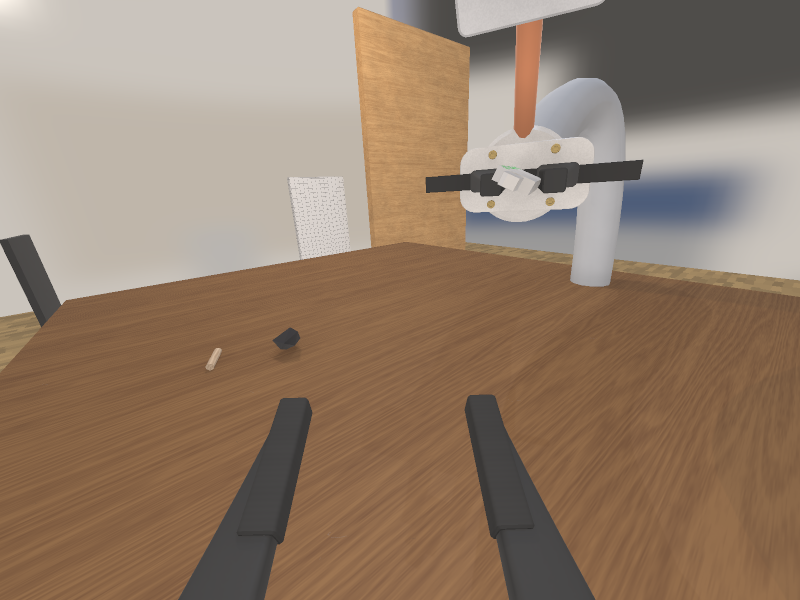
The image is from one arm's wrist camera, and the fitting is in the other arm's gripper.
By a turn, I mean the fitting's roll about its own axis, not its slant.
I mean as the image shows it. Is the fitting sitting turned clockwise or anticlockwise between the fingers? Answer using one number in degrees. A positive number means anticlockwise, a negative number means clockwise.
-27

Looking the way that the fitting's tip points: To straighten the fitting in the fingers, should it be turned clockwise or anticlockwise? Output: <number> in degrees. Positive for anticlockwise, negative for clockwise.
-27

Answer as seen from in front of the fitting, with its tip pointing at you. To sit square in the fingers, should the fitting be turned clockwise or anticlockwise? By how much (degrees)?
27° anticlockwise
